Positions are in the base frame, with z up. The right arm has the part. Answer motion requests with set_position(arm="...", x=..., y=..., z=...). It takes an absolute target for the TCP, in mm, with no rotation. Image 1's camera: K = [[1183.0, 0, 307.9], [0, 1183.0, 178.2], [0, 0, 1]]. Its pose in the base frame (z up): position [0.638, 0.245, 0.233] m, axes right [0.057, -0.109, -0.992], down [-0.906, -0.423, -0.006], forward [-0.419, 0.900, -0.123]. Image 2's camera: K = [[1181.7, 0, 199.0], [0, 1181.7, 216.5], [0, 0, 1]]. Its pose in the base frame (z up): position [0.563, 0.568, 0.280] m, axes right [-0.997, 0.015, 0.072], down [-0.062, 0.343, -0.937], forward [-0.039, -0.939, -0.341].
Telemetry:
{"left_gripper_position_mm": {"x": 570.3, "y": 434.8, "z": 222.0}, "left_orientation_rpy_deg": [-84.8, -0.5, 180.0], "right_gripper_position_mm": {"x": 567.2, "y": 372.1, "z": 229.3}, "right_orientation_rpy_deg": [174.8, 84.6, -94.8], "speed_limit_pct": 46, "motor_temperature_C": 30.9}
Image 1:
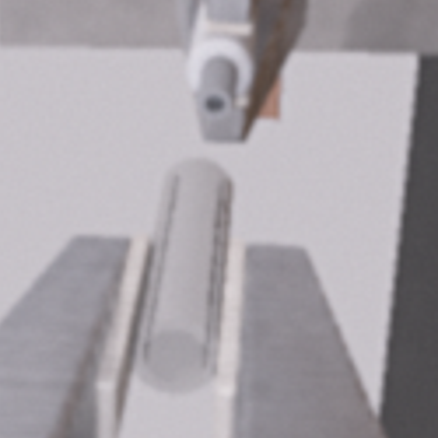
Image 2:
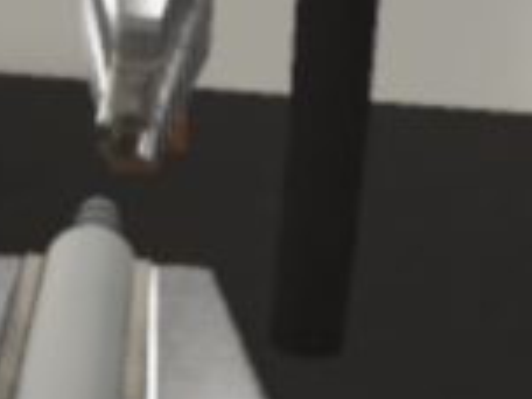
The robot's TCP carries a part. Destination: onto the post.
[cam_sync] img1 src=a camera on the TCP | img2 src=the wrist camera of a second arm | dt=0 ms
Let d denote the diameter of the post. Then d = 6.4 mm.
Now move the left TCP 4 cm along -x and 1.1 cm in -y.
set_position(arm="left", x=530.3, y=423.8, z=222.0)

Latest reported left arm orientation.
[-84.8, -0.5, 180.0]
